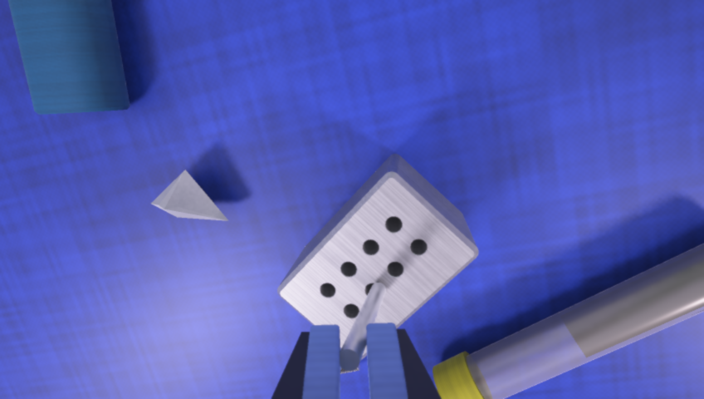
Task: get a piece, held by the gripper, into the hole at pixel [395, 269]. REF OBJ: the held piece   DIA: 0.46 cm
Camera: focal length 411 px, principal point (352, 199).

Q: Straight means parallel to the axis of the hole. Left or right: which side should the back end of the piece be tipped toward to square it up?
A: Right
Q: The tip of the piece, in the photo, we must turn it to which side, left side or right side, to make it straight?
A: left
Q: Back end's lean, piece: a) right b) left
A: b
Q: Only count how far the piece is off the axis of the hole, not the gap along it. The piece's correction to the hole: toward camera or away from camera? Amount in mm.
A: Toward camera, 6.6 mm.
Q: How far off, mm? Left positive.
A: 4.3 mm
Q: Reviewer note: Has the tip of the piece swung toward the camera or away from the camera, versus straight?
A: The tip has swung 8.5° away from the camera.
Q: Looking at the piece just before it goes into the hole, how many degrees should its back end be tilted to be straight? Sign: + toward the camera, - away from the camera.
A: -8.5°
